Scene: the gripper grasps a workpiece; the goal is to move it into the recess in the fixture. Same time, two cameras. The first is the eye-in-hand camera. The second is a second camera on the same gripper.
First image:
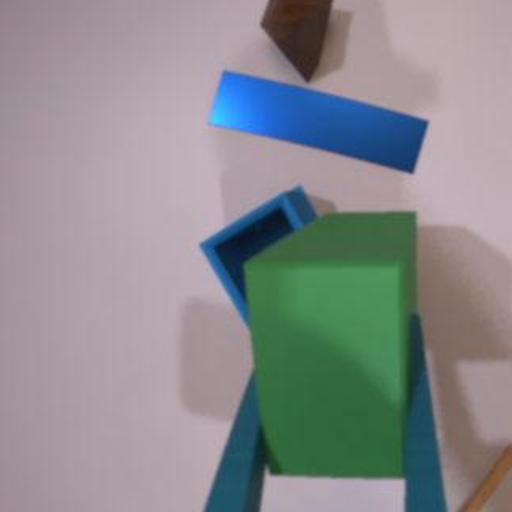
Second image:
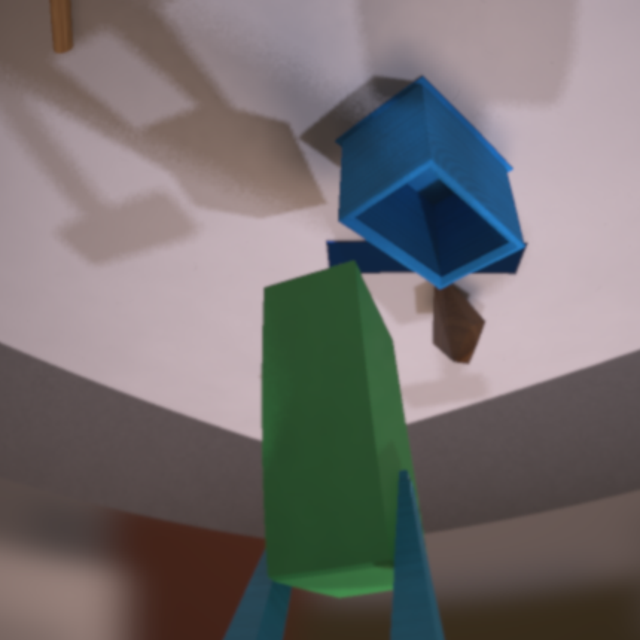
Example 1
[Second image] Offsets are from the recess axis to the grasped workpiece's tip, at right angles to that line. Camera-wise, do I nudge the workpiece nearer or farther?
nearer
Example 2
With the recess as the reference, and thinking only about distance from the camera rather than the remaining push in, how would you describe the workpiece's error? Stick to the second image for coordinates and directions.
Further from the camera than the target
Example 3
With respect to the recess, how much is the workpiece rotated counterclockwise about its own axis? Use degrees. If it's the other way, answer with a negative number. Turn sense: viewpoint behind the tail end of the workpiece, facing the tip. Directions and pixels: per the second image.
-28
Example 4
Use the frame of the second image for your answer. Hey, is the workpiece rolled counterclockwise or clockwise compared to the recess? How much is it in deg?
28° clockwise
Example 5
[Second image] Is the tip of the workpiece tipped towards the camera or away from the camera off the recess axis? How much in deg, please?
5° away
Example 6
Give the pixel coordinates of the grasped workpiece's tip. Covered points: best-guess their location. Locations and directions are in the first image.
(373, 278)
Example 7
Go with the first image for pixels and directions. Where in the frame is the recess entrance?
(275, 280)
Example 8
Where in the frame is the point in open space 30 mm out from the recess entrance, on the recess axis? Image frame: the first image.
(260, 295)
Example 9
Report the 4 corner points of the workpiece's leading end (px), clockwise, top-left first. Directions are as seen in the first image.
(330, 215), (413, 214), (414, 339), (336, 339)
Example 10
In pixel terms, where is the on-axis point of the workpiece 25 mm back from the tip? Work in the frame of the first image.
(364, 297)
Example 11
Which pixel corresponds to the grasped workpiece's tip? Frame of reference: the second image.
(333, 313)
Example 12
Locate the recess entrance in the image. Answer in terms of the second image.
(436, 234)
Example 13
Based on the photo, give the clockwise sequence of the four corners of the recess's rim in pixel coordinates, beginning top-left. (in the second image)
(354, 222), (428, 173), (511, 246), (441, 281)
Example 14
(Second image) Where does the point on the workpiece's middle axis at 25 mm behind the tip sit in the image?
(338, 380)
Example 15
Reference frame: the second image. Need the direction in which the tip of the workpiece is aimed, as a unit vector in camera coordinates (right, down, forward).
[-0.15, -0.83, 0.53]
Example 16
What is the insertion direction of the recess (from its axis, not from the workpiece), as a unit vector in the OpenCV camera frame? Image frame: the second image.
[-0.06, -0.88, 0.47]
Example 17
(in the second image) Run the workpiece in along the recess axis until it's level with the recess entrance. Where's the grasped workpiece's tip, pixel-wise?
(335, 259)
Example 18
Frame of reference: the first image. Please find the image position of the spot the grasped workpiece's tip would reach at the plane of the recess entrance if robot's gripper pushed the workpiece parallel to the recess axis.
(372, 268)
